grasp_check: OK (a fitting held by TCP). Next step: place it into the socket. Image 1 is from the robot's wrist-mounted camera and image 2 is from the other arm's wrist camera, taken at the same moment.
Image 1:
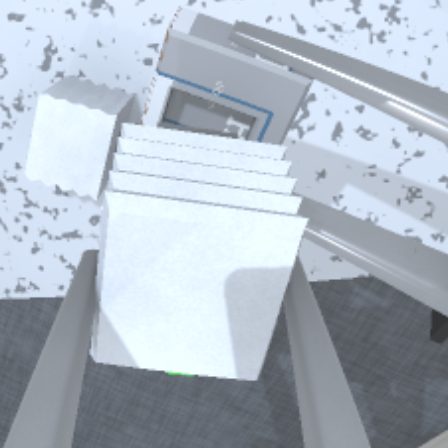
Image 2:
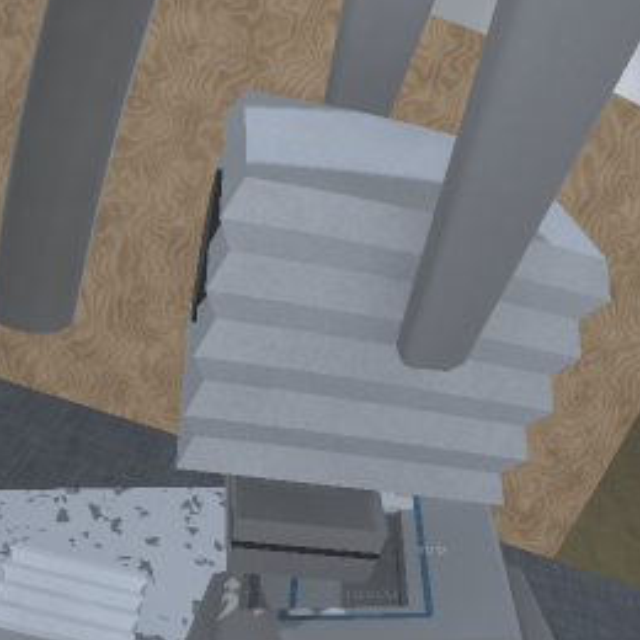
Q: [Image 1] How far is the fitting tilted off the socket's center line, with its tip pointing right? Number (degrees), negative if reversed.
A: -8

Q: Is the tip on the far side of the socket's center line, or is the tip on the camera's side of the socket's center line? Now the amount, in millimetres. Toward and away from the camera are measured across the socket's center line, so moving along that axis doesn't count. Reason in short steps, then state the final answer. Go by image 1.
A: Image 1: tip at (192, 161), socket at (201, 137)
Image 2: tip at (291, 528), socket at (325, 554)
Let g be the gap along the axis, d the offset away from image 1's camera, and s the offset to the right in image 1
s ≈ -0.4 mm
In image 1 it looks 8.4 mm out along the axis: 0.64 g + 0.77 d = 8.4
In image 2 it looks -5.8 mm across the axis (right is positive): -1.0 d - 0.04 s = -5.8
Solving: g = 6.1 mm, d = 5.8 mm
Answer: far side, 5.8 mm

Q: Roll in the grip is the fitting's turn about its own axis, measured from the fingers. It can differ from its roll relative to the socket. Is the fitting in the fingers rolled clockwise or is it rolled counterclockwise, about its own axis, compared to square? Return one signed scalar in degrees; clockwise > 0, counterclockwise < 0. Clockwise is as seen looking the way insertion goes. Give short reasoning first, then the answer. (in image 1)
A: Across its tip, its midline runs from (155, 156) to (228, 167)
Square in the fingers, that would run from (154, 161) to (229, 162)
So it's rolled about 8° clockwise
Answer: 8

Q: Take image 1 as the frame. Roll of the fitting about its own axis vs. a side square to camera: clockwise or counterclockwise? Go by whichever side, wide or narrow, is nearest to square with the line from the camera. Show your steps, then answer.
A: Across its tip, its midline runs from (155, 156) to (228, 167)
Square to the camera, that would run from (154, 161) to (229, 162)
So it's rolled about 8° clockwise
Answer: clockwise

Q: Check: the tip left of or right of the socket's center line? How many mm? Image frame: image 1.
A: left, 0.4 mm

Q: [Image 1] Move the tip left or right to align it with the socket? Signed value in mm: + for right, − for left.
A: 0.4

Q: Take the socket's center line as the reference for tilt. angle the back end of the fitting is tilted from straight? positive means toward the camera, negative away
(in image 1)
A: +17°

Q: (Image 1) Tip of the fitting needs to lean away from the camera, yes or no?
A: No

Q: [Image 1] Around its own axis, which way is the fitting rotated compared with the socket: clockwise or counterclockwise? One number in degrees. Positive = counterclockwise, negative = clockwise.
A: 8

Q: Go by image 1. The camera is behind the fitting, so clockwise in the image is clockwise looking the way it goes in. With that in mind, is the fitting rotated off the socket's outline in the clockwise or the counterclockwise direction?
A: It's rotated off in the counterclockwise direction.

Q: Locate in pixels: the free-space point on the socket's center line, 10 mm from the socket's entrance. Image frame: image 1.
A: (195, 156)

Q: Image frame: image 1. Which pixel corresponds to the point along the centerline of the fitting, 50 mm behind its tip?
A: (191, 251)

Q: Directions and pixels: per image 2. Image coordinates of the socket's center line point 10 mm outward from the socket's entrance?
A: (322, 511)

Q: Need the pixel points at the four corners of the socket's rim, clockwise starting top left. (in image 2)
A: (258, 513), (395, 509), (402, 602), (243, 605)

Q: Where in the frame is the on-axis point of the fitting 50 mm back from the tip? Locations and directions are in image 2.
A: (365, 291)

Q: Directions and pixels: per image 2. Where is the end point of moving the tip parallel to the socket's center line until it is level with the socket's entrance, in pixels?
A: (294, 554)

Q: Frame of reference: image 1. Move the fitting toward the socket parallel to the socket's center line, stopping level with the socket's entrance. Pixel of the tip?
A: (196, 149)
